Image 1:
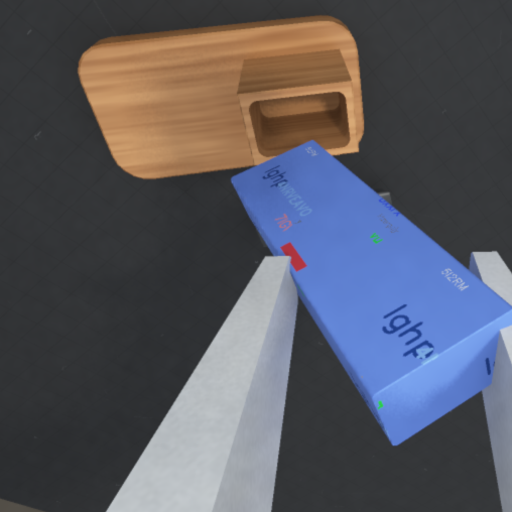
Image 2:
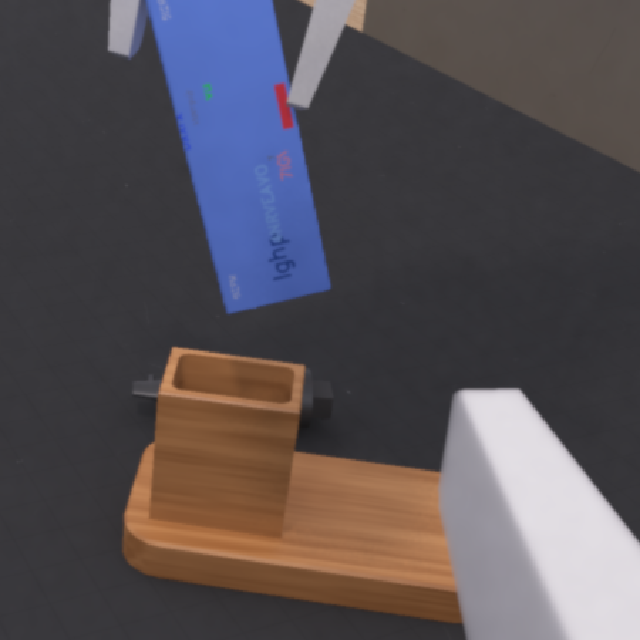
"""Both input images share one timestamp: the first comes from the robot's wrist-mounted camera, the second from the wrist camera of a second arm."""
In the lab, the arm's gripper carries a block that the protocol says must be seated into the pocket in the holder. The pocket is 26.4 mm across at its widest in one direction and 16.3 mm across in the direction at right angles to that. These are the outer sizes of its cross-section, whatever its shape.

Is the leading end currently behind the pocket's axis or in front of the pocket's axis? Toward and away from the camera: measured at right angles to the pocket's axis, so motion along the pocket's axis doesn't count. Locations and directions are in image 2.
Behind
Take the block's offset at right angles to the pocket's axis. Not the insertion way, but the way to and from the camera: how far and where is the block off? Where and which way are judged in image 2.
5 mm too far from the camera
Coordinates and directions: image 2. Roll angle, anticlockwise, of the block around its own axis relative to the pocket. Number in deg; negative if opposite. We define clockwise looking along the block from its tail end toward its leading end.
+11
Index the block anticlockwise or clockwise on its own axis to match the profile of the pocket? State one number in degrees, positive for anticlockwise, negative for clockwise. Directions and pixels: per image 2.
-11
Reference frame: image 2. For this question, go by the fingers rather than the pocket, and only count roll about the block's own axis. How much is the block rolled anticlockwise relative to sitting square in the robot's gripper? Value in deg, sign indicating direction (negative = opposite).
+14
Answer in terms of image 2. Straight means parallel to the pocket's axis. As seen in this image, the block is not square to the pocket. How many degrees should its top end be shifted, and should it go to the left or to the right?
18 degrees, to the right
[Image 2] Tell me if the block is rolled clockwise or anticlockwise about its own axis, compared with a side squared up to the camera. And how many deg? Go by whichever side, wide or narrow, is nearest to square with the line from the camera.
0°
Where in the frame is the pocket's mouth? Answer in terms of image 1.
[301, 125]
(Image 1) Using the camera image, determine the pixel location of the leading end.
[282, 179]
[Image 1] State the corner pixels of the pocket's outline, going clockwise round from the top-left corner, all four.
[246, 102], [345, 90], [350, 146], [259, 158]
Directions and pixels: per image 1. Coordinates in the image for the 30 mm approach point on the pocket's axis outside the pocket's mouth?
[306, 173]
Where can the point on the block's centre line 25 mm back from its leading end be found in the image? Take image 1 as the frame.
[318, 221]
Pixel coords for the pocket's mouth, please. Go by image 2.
[233, 378]
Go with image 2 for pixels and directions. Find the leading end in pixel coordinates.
[275, 289]
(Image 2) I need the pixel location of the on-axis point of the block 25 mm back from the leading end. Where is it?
[251, 183]
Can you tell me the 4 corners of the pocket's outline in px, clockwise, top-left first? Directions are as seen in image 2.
[180, 352], [295, 368], [290, 405], [169, 388]
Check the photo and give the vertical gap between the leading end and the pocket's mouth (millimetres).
20
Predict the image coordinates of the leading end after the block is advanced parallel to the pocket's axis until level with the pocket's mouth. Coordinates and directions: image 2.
[265, 369]
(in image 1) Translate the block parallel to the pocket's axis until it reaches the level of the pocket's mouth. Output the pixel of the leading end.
[281, 146]
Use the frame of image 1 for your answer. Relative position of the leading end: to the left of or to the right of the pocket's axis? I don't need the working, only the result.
Left
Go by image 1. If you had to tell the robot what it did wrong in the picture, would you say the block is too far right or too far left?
I'd say it's too far left.
